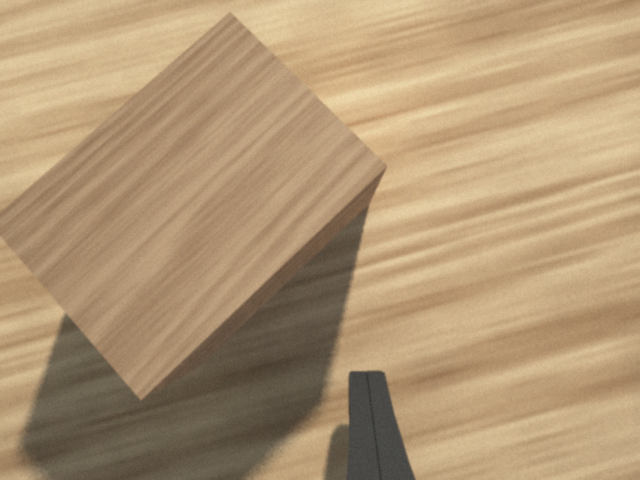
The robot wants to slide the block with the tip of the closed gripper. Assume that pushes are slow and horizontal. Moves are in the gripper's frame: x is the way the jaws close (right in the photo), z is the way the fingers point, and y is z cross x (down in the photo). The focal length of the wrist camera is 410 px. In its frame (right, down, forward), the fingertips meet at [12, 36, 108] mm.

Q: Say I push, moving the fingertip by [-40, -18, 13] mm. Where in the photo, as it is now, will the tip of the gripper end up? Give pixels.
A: [216, 294]

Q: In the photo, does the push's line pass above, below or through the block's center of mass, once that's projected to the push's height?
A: Below it

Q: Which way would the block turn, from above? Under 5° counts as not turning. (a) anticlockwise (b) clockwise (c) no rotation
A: b

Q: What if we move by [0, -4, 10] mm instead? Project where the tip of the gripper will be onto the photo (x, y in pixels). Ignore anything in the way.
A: [363, 342]

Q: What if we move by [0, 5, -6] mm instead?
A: [367, 410]
